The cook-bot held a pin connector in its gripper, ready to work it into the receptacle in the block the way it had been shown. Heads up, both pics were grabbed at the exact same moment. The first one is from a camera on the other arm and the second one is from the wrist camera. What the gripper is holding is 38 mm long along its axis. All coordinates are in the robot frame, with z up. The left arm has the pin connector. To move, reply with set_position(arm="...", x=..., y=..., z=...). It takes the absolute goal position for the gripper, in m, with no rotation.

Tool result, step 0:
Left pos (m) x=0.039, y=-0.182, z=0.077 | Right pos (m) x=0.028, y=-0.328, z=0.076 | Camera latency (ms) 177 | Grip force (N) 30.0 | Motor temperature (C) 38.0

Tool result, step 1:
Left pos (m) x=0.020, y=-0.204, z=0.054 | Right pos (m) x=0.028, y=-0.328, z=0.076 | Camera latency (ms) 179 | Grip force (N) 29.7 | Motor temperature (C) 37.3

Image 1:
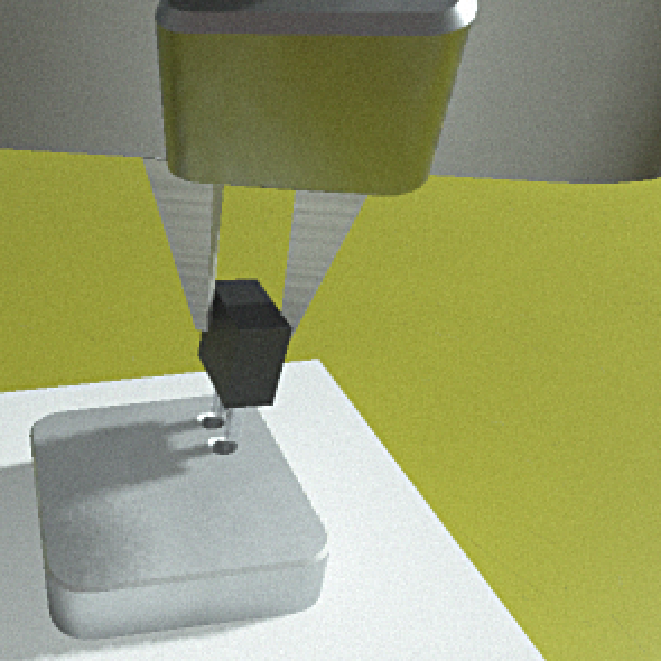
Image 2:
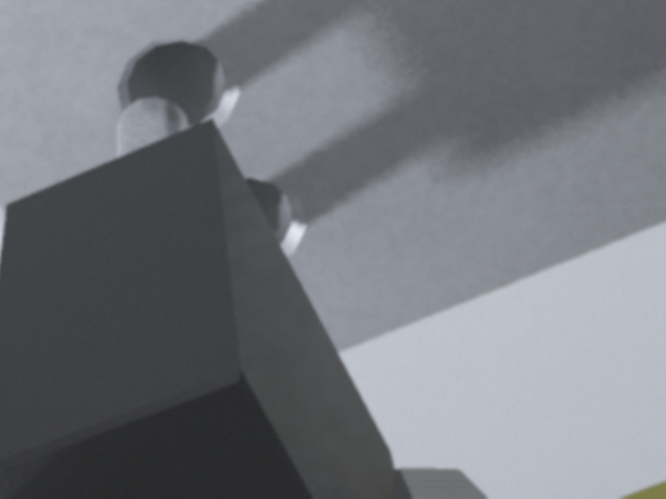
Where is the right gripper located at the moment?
x=0.028, y=-0.328, z=0.076
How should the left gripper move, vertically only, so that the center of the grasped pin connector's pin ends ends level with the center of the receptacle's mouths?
set_position(arm="left", x=0.020, y=-0.204, z=0.051)
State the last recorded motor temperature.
37.3 C
